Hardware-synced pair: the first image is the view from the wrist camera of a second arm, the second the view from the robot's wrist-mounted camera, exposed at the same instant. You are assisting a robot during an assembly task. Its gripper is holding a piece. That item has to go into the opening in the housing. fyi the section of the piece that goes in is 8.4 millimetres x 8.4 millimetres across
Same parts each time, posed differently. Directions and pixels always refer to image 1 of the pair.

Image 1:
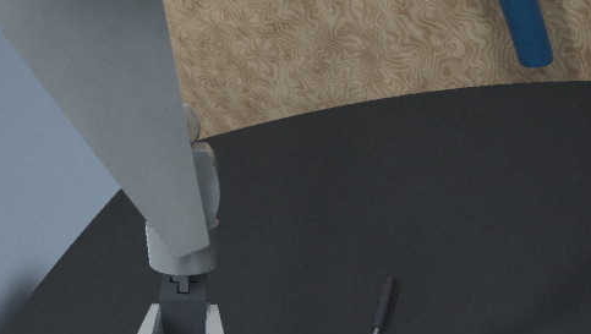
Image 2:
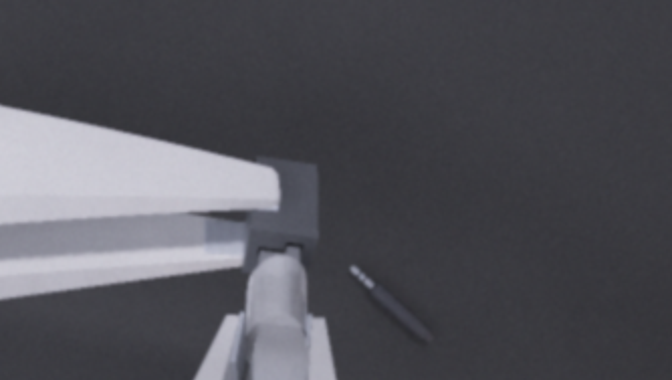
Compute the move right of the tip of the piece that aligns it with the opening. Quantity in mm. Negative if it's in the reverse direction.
-0.3
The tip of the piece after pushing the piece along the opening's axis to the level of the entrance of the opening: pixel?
(184, 284)

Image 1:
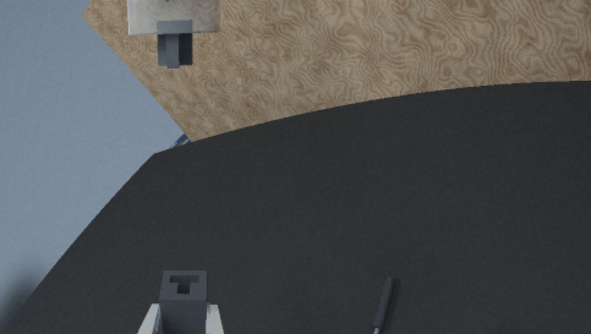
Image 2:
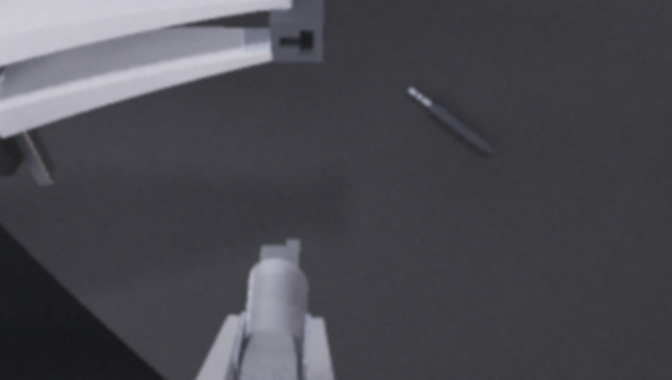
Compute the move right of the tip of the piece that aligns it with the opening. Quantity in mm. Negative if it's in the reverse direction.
0.0
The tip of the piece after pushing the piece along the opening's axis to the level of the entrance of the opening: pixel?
(183, 284)

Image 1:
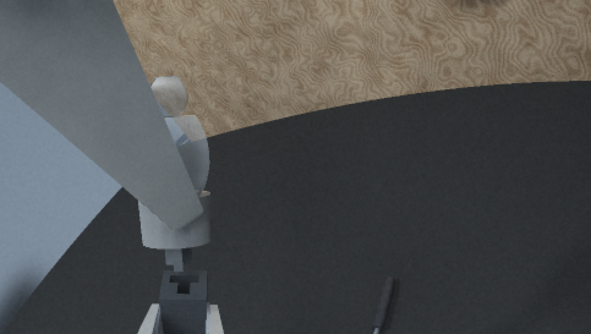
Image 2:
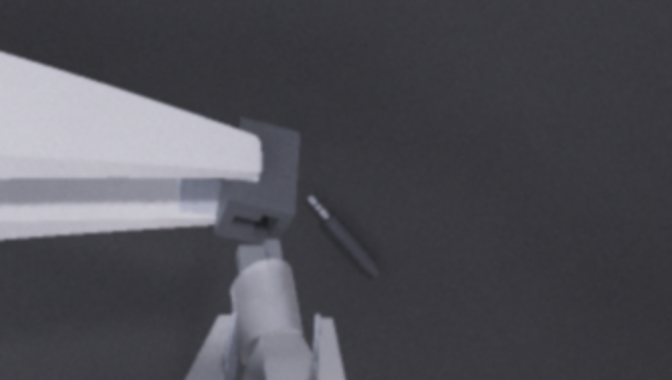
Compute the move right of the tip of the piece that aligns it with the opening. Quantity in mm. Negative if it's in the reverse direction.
1.2
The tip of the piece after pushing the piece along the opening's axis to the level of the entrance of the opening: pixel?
(180, 282)

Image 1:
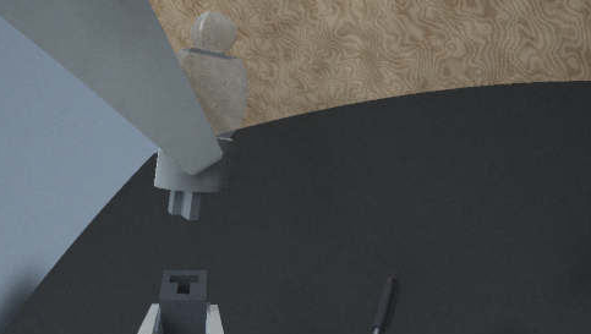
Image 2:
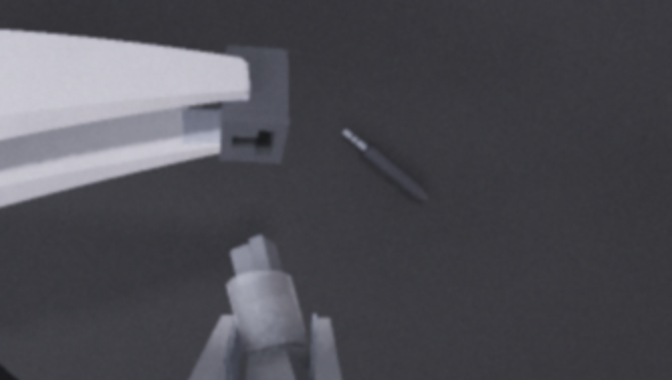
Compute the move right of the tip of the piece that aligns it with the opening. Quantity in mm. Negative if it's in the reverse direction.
-2.0
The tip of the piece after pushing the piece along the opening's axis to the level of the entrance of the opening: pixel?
(190, 284)
